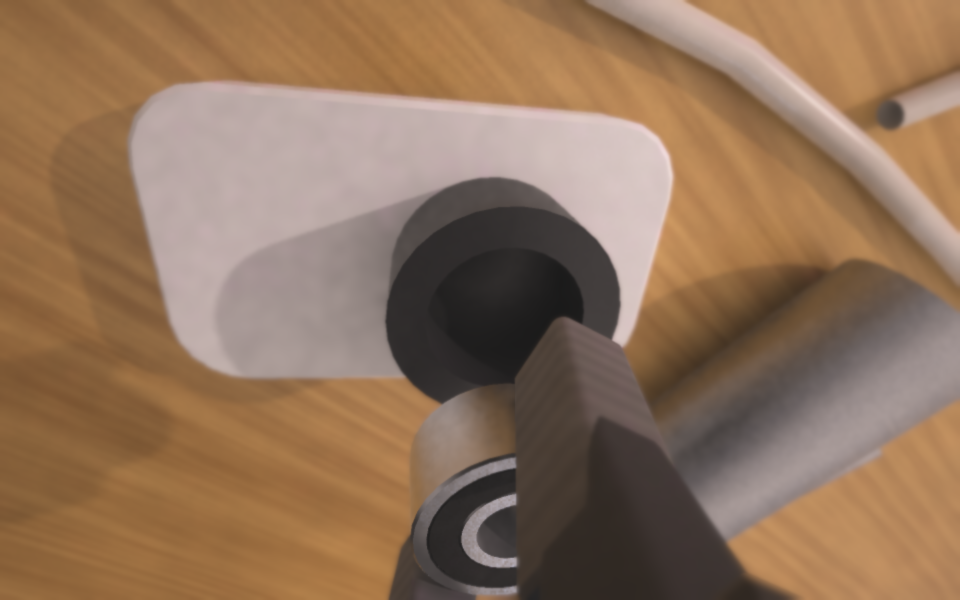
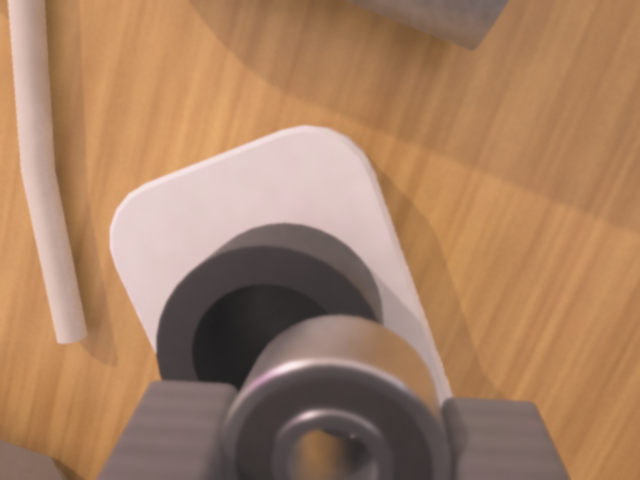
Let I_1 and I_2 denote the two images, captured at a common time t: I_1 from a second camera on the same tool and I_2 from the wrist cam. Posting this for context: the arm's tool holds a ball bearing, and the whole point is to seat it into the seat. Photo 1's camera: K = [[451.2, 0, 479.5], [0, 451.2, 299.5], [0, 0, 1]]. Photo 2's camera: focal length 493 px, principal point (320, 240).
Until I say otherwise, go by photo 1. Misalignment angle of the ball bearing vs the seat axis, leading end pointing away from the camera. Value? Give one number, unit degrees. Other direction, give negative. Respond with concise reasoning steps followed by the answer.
If it were straight, the ball bearing would be seen about 47° from end-on
It's seen about 46° from end-on
Its rear end leans 47 - 46 = 1° toward the camera, so its leading end points away from the camera
Answer: 1
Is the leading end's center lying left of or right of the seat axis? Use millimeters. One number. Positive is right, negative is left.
-5.8
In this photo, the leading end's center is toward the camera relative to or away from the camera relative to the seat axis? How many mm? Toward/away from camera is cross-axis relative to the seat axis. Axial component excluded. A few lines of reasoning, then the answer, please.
Photo 1: leading end at (496, 454), seat at (506, 322)
Photo 2: leading end at (341, 405), seat at (268, 359)
Let g be the gap along the axis, d the offset away from photo 1's camera, and s the offset to the right in photo 1
s ≈ -5.8 mm
In photo 1 it looks 14.8 mm out along the axis: 0.53 g + 0.84 d + 0.07 s = 14.8
In photo 2 it looks 1.4 mm out along the axis: 0.48 g - 0.78 d - 0.41 s = 1.4
Solving: g = 13.5 mm, d = 9.6 mm
Answer: Away, 9.6 mm
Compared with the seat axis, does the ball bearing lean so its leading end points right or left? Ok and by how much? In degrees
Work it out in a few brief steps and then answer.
Leading end at (496, 454)
10 mm back along its center line: (514, 526)
If it were straight, that would be at (512, 527)
The difference has a component of 2.1 px right
At about 9.67 px/mm, that's 2.1 / 9.67 = 0.2 mm
Its rear end leans asin(0.2 / 10) = 1° that way, so its leading end points left
Answer: Left, 1 degree
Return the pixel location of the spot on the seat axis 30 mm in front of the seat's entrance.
(574, 510)
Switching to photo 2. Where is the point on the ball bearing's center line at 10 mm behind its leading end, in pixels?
(332, 463)
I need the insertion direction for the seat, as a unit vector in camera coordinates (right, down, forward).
[0.10, -0.22, 0.97]
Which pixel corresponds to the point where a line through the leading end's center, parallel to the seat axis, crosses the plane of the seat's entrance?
(346, 352)
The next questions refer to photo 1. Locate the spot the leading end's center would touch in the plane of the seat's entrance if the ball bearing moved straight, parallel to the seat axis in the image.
(481, 385)
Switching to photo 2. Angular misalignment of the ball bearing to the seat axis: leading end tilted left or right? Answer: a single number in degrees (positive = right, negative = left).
2
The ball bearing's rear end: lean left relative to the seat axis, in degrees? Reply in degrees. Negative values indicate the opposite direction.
2
